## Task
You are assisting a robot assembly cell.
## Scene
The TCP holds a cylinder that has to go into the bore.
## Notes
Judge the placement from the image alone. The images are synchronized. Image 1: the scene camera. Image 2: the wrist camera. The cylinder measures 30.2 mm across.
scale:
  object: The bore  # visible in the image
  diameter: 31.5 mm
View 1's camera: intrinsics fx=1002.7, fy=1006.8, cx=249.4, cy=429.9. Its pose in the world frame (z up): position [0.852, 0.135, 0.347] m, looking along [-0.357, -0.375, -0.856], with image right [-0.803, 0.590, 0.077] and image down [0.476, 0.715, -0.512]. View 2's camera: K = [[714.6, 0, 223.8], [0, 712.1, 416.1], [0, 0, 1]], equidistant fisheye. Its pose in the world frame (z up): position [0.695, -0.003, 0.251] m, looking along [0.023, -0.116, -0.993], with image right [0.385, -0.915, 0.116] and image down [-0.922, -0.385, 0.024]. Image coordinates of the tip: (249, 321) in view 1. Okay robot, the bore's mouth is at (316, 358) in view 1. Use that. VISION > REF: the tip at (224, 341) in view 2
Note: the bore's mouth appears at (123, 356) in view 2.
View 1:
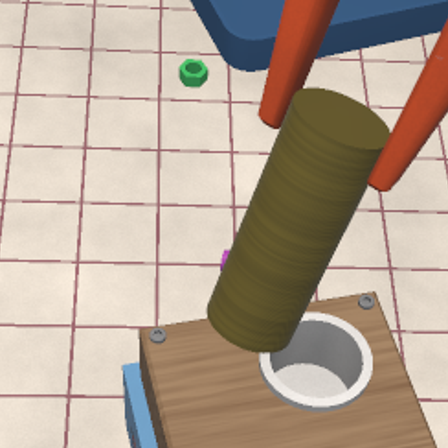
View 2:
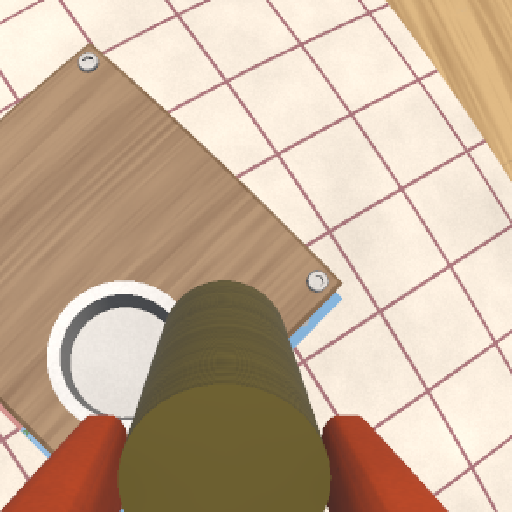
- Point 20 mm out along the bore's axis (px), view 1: (324, 321)
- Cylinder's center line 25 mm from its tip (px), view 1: (276, 263)
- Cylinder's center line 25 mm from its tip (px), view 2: (224, 372)
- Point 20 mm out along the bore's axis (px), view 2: (120, 351)
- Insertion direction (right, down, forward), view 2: [-0.12, -0.02, 0.99]
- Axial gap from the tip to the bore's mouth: 5.5 mm
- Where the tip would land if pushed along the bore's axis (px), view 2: (221, 343)
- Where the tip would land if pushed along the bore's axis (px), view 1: (248, 331)
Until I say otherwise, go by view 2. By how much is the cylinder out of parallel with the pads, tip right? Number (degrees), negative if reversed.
0
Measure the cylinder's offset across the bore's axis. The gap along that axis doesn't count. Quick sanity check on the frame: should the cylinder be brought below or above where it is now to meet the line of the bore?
Below
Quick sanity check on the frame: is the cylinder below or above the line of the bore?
Above
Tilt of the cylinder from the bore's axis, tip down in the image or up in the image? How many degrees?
Up, 20°
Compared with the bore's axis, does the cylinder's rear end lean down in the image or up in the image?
Down
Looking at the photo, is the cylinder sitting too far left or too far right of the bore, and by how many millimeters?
Too far right, 24.5 mm
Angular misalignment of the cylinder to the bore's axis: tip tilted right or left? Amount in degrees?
Right, 6°
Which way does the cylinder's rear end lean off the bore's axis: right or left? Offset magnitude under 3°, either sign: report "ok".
Left
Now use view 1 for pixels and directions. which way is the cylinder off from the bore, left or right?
left
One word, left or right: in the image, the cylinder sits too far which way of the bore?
left
